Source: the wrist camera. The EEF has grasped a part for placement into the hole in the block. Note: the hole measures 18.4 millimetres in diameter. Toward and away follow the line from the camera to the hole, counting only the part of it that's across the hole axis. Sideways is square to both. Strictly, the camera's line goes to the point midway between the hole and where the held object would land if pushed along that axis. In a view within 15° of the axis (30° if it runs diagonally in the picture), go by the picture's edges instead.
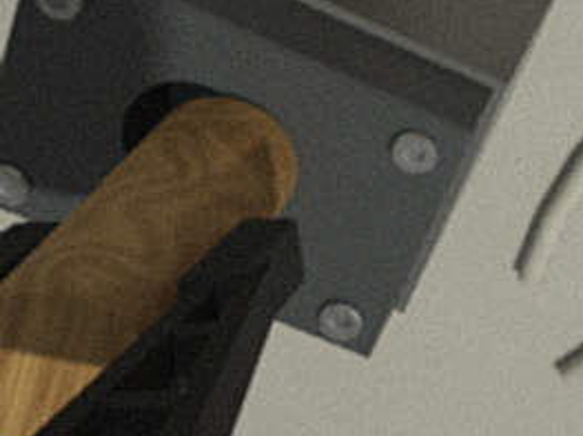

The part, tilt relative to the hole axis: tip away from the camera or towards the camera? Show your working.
If it were straight, the part would be seen about 34° from end-on
It's seen about 31° from end-on
Its back end leans 34 - 31 = 3° towards the camera, so its tip points away from the camera
Answer: Away

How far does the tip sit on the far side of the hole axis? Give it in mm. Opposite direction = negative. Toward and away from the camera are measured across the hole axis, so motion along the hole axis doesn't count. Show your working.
Tip at (225, 161), hole at (192, 146)
Gap along the axis ≈ 1.8 mm
Pushed straight in, it lands at (231, 156)
Its miss has a component of 18.4 px towards the camera
Scale that way ≈ 6.63 px/mm
Offset = 18.4 / 6.63 = 2.8 mm
Answer: -2.8

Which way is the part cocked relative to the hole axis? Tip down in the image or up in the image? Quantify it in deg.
Up, 3°
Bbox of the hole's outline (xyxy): [121, 81, 262, 208]
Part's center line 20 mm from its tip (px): (166, 235)
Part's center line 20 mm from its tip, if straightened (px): (152, 235)
